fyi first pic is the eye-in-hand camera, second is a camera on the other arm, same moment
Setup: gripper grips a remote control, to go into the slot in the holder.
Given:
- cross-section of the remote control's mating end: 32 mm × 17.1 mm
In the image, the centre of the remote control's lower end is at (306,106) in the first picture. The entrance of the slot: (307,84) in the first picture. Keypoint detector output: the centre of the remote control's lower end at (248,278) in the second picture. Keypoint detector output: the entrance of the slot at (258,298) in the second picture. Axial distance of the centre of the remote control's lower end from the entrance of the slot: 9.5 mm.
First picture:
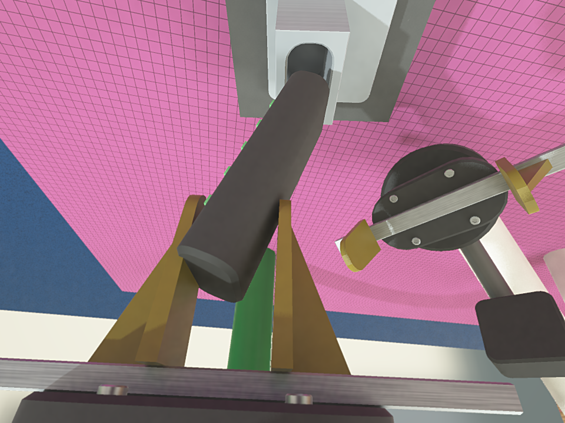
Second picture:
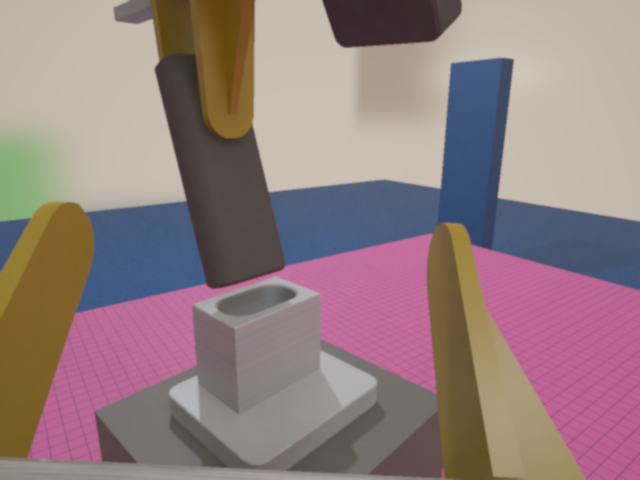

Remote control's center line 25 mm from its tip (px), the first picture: (285,144)
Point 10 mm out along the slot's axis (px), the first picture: (307,98)
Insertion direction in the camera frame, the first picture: [0.04, -0.83, 0.55]
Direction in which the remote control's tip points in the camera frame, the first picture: [0.37, -0.77, 0.52]
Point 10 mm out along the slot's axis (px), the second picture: (257,274)
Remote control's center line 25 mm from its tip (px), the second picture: (233,215)
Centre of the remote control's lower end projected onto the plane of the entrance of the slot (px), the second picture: (249,301)
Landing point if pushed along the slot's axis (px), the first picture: (306,92)

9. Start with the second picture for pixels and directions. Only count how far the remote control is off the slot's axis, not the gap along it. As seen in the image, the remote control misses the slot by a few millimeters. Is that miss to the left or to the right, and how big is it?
To the left, 3 mm

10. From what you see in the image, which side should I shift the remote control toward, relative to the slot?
The right

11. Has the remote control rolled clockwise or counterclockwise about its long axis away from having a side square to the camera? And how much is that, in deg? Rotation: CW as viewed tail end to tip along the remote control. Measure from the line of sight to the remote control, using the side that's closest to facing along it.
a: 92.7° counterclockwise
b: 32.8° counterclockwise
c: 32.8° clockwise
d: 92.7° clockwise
b

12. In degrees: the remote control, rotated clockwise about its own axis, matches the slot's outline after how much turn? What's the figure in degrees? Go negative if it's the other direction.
-1.5

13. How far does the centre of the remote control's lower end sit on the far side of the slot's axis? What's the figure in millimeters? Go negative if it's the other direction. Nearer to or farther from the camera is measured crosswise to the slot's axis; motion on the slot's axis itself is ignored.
-2

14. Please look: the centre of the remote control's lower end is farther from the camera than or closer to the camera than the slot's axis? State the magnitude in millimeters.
2 mm closer

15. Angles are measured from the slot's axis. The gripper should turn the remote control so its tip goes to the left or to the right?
So the tip goes to the left.

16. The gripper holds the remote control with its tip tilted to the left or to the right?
The tip is tilted to the right.

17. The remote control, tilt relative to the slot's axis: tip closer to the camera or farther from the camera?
Closer

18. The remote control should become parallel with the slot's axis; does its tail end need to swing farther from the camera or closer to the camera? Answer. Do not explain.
Closer
